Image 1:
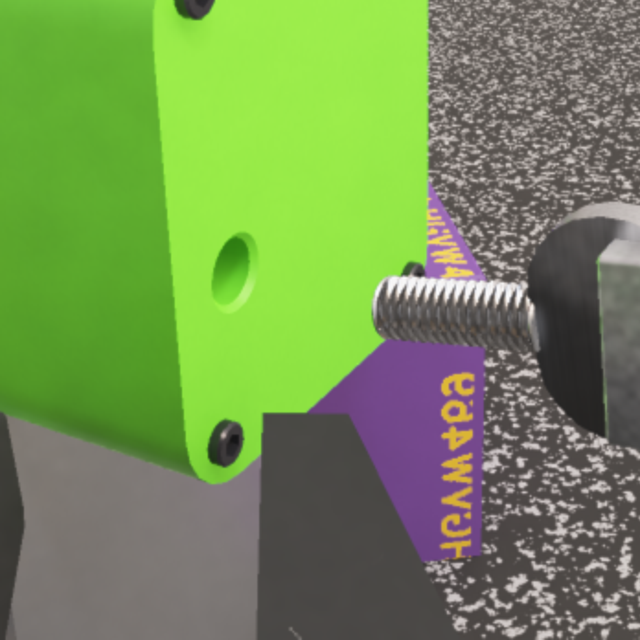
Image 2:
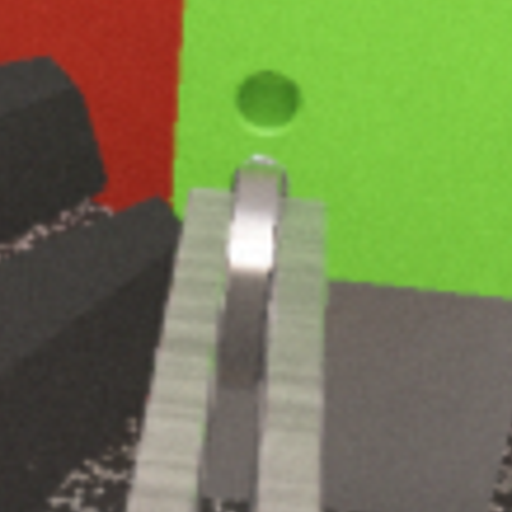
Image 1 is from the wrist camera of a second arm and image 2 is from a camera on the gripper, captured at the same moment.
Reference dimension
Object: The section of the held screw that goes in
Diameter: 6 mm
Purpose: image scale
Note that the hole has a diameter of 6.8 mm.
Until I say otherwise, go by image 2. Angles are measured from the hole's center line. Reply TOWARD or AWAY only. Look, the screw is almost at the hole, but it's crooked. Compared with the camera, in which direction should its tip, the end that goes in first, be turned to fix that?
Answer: TOWARD
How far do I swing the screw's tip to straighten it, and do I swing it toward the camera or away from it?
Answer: 10°, toward the camera
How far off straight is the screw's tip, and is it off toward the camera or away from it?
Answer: 10°, away from the camera
